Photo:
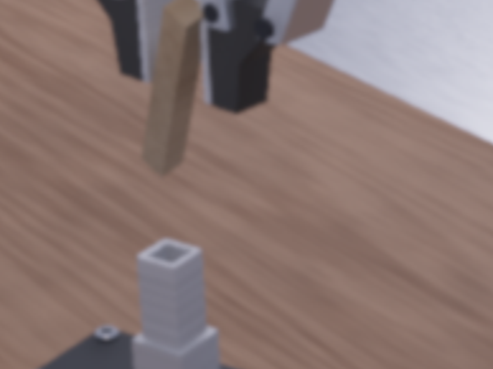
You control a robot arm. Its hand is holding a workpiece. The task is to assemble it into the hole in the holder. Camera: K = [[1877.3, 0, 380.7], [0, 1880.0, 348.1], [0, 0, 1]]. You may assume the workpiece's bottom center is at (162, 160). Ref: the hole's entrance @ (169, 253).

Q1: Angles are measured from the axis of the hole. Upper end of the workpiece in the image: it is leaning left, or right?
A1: right
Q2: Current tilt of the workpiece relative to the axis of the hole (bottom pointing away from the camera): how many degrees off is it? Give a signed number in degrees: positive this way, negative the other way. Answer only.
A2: 31
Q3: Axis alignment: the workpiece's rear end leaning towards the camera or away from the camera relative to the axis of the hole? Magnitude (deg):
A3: towards, 31°
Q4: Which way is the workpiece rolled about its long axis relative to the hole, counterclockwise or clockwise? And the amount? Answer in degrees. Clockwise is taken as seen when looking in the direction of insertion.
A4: Unclear from this view: probably between 16° clockwise and 24° counterclockwise. I'd look again from closer, or from another side.
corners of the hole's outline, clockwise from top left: (146, 255), (166, 242), (192, 250), (172, 263)
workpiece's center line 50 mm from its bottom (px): (183, 27)
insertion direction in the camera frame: [0.01, 0.87, 0.50]
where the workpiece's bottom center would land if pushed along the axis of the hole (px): (168, 252)
